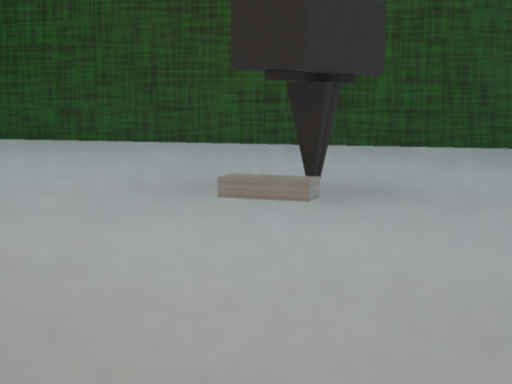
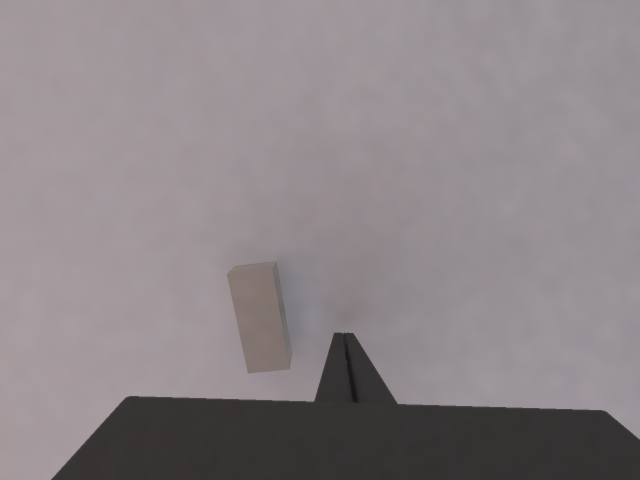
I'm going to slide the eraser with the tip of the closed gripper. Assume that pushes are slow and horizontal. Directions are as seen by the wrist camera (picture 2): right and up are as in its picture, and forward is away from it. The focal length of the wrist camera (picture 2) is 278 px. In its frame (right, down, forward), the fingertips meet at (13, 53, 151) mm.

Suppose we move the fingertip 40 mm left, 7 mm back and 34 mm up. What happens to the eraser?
It slides, and turns counterclockwise by about 15° (seen from above).

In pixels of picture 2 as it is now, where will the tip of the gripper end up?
(267, 274)
